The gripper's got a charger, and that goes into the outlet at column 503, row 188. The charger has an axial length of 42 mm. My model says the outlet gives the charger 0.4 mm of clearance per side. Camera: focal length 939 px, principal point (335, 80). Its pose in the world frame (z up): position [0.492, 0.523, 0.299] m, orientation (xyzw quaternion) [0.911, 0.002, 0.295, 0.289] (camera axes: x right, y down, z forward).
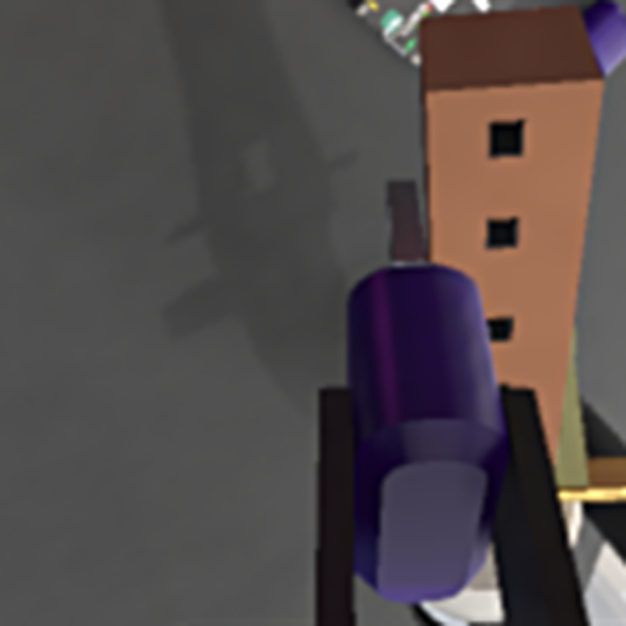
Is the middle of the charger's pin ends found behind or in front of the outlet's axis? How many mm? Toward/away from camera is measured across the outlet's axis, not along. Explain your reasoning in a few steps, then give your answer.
Leading end at (396, 247), outlet at (503, 188)
Gap along the axis ≈ 15.5 mm
Pushed straight in, it lands at (390, 170)
Its miss has a component of 32.6 px toward the viewer
Scale that way ≈ 4.36 px/mm
Offset = 32.6 / 4.36 = 7.5 mm
So: 7.5 mm in front
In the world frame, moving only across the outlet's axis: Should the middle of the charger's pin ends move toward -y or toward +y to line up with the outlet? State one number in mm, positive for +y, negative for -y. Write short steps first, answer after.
Move to the right ≈ 17.3 mm, along [0.78, 0.34, 0.52]
Move away from the viewer ≈ 7.5 mm, along [0.36, -0.93, 0.07]
y: 17.3 × 0.34 + 7.5 × -0.93 = -1.1 mm
So: -1.1
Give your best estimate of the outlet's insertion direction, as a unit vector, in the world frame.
[0.51, 0.13, -0.85]
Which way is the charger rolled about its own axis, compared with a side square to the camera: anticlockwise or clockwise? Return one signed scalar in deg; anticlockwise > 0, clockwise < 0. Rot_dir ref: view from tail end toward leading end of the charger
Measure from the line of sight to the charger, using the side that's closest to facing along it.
-6
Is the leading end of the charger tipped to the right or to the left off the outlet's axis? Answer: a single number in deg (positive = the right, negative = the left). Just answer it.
-1
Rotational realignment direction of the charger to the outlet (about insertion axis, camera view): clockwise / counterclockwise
counterclockwise
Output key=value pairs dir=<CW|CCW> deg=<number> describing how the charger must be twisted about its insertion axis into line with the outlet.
dir=CCW deg=5
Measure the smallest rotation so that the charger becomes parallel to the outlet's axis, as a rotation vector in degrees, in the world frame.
[1, -1, 1]
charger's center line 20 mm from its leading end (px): (409, 366)
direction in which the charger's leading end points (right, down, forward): [-0.03, -0.63, 0.78]
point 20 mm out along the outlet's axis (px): (524, 290)
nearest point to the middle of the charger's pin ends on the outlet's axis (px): (519, 265)
